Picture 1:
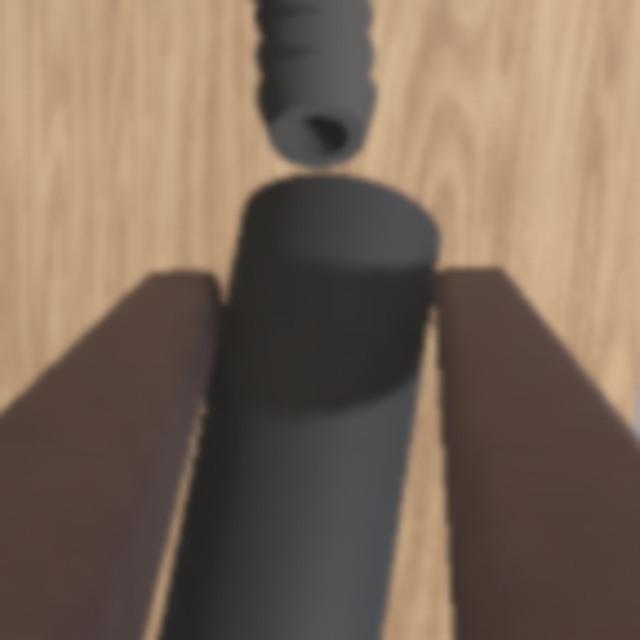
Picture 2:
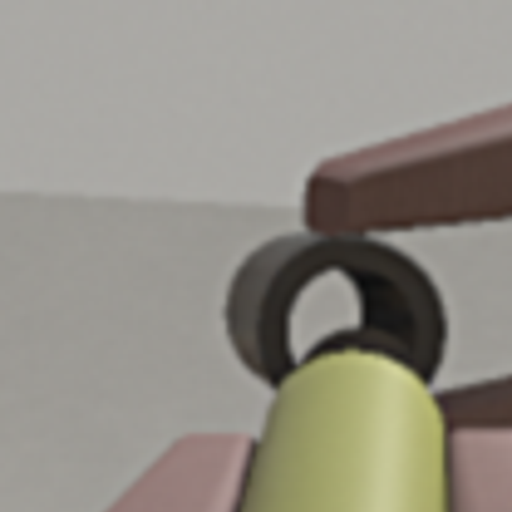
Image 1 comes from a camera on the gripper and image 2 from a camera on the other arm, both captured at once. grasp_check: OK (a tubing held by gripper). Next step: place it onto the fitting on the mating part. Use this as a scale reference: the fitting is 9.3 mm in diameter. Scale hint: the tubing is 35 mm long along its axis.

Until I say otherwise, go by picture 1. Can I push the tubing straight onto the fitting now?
No. Tilt the tubing's rear end 10.5 deg right and 8.2 deg towards the camera, pivoting on its leading end. Shift the tubing 2 mm left and 1 mm towards the camera. Then guide it straight on.
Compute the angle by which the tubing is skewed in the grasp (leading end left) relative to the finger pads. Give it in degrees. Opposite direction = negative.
-8.4
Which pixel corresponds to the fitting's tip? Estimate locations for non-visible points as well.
[317, 137]
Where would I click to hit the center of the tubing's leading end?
[342, 225]
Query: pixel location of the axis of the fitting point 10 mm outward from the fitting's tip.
[321, 241]
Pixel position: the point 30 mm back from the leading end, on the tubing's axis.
[275, 610]
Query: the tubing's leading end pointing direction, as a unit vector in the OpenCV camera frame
[0.12, -0.87, 0.47]
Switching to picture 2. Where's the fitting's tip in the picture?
[360, 376]
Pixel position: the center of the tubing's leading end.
[353, 331]
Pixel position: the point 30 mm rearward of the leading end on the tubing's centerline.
[312, 315]
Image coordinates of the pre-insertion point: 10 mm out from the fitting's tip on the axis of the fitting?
[364, 345]
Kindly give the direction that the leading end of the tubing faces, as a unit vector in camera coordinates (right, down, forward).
[0.18, 0.10, -0.98]
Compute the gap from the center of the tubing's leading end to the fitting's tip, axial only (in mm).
8 mm
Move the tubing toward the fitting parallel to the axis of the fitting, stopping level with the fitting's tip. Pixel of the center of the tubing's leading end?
[349, 355]
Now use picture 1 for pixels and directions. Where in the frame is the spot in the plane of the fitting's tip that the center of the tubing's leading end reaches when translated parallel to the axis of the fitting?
[339, 144]
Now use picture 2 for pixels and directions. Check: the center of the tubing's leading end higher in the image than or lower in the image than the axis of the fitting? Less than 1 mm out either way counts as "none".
higher
